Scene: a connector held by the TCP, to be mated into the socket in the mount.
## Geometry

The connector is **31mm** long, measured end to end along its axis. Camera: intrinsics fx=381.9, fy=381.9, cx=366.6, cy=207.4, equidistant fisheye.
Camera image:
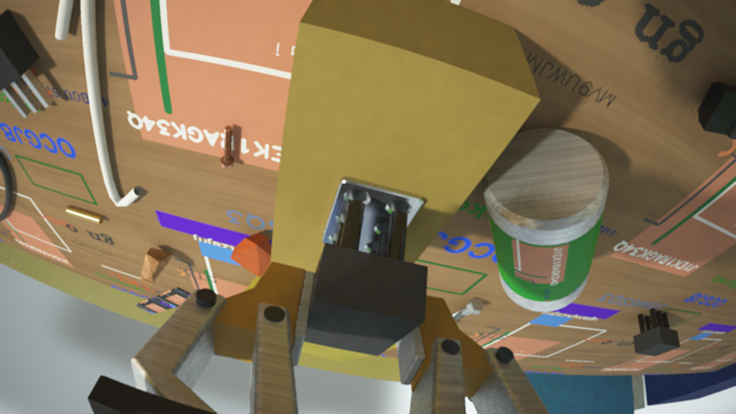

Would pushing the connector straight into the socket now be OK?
Yes. It's lined up and straight, so guide it straight in.

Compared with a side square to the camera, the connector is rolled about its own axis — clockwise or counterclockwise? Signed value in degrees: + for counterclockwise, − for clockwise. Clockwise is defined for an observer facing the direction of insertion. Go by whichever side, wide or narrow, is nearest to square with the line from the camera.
-10.1
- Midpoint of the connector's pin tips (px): (366, 232)
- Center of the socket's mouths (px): (367, 225)
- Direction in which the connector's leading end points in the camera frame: [0.12, -0.80, 0.58]
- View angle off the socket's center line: 57.0°

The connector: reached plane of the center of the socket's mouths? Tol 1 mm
No
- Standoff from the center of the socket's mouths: 0.0027 m
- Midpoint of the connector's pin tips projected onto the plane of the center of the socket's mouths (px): (368, 224)
